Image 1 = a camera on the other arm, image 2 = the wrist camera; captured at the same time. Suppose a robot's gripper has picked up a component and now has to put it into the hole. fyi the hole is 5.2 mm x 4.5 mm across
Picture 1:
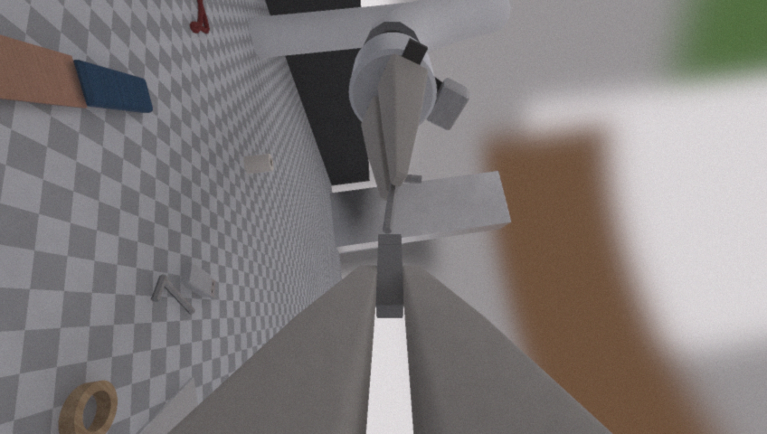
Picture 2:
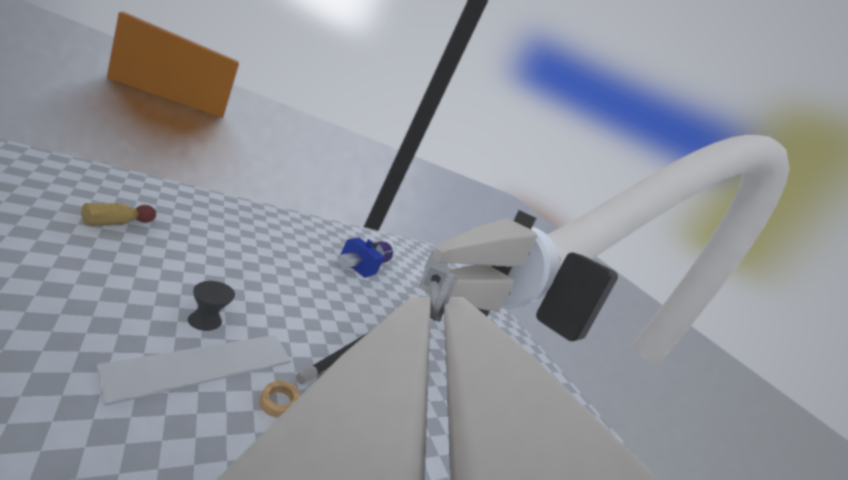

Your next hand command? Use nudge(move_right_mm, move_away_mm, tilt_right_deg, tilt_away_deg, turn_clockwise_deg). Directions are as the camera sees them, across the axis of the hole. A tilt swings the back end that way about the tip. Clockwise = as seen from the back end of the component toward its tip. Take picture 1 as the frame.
nudge(1.2, -0.2, -5, 0, 2)
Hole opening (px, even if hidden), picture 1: (389, 241)
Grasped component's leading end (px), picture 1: (387, 231)
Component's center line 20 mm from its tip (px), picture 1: (391, 202)
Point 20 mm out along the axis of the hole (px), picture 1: (389, 211)
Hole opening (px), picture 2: (435, 279)
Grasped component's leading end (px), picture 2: (434, 285)
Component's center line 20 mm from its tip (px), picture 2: (435, 296)
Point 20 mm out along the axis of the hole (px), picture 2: (435, 293)
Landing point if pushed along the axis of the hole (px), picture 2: (434, 281)
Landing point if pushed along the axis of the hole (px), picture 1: (387, 241)
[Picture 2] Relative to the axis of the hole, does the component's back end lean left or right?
Right
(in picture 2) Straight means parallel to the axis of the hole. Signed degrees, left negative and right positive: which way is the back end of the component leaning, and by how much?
+2°
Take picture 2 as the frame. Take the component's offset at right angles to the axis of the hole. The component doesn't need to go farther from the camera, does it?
No, it doesn't.
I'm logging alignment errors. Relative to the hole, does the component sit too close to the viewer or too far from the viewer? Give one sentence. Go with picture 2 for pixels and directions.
It sits too far from the viewer.
